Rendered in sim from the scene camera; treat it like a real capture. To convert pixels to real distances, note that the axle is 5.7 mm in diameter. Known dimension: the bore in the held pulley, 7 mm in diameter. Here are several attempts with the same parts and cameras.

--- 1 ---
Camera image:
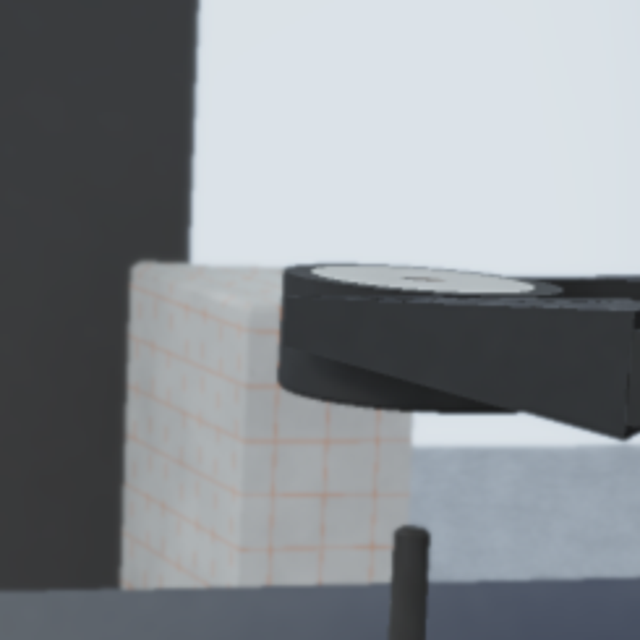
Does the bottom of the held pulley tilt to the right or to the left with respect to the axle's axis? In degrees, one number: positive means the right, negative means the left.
-1
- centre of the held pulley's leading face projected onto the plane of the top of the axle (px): (408, 529)

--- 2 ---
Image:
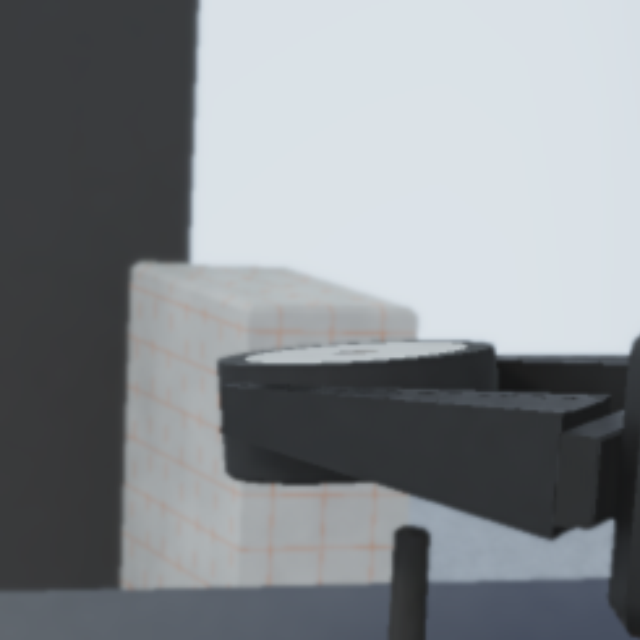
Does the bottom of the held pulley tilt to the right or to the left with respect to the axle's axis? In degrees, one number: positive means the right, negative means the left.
+7
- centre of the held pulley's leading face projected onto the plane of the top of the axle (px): (361, 526)

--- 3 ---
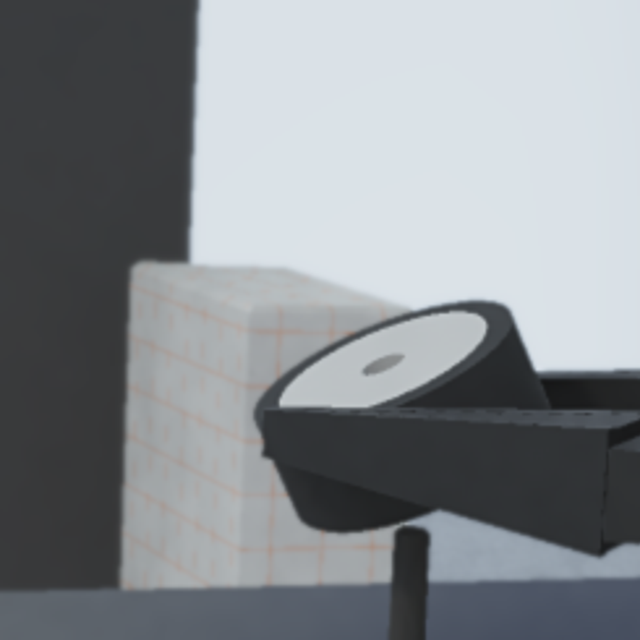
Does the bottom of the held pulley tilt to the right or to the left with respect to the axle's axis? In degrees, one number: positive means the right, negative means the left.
+25
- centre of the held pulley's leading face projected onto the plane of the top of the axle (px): (422, 529)

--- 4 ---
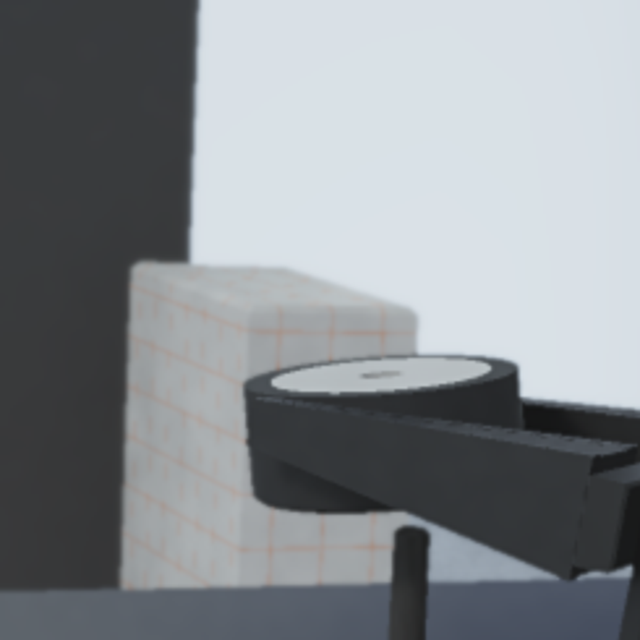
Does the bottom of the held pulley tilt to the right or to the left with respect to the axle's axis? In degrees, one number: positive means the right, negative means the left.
+7
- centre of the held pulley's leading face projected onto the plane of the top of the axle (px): (388, 524)
